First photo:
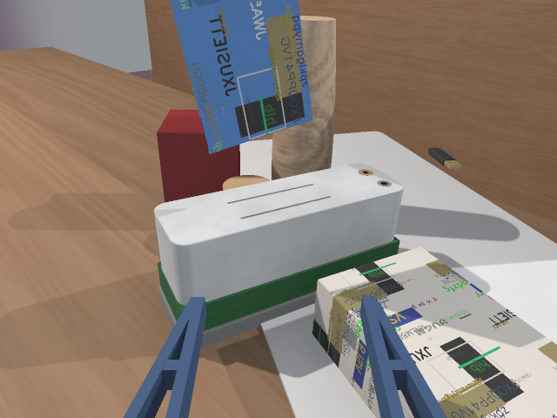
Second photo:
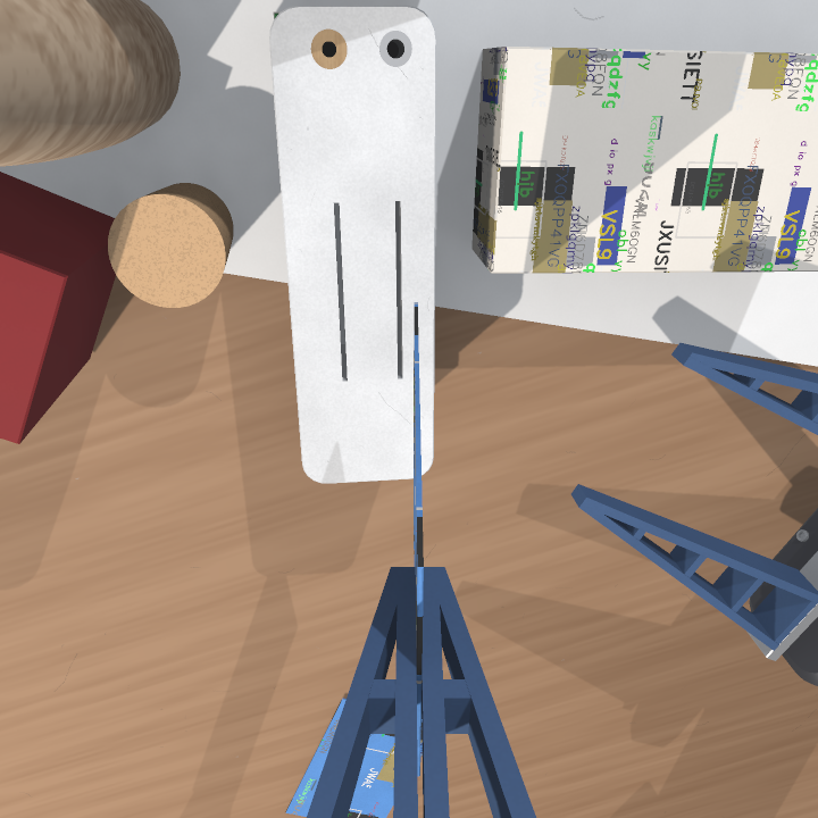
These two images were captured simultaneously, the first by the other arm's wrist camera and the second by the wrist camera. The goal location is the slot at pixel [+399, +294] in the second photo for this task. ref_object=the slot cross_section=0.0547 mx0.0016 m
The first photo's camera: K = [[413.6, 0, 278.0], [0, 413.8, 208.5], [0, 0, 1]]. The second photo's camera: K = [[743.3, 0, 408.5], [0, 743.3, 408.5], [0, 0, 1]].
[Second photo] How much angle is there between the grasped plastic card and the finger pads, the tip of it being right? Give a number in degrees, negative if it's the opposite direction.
0
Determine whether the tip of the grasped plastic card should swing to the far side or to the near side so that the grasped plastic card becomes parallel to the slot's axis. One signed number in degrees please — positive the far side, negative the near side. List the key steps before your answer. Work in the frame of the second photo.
Tip at (415, 396)
50 mm back along its center line: (417, 531)
If it were straight, that would be at (441, 497)
The difference has a component of 28.2 px to the far side
At about 4.21 px/mm, that's 28.2 / 4.21 = 6.7 mm
Its back end leans asin(6.7 / 50) = 8° that way, so its tip points to the near side
Answer: +8
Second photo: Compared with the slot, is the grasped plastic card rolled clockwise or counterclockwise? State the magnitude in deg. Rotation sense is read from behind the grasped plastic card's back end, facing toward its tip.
0°
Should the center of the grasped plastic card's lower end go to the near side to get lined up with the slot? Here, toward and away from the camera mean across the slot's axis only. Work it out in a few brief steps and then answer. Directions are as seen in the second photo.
The second photo: tip at (415, 396), slot at (399, 294)
The first photo: tip at (263, 136), slot at (288, 206)
Let g be the gap along the axis, d the offset away from the second photo's camera, and s the offset to the right in the second photo
s ≈ -3.3 mm
In the second photo it looks 26.1 mm out along the axis: 0.29 g + 0.96 d + 0.02 s = 26.1
In the first photo it looks 32.2 mm out along the axis: 0.87 g - 0.35 d - 0.34 s = 32.2
Solving: g = 41.6 mm, d = 14.7 mm
Answer: Yes
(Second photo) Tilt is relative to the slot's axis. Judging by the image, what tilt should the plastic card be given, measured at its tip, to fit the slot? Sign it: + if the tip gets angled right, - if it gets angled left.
-8°
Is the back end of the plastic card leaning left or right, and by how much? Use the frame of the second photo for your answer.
Left, 8°
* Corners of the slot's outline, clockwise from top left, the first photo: (241, 217), (328, 196), (330, 197), (242, 218)
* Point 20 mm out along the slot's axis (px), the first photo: (289, 172)
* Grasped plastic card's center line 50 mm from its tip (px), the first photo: (241, 19)
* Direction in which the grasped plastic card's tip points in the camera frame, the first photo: [0.16, 0.86, 0.48]
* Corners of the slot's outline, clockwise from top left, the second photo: (395, 204), (400, 203), (402, 376), (397, 376)
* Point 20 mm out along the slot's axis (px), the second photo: (405, 314)
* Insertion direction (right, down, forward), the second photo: [-0.10, -0.42, 0.90]
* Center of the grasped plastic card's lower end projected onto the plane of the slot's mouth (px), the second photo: (401, 342)
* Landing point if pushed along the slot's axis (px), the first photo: (262, 213)
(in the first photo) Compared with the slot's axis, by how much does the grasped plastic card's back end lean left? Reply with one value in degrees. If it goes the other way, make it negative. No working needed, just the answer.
+11
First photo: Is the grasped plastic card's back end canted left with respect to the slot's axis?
Yes
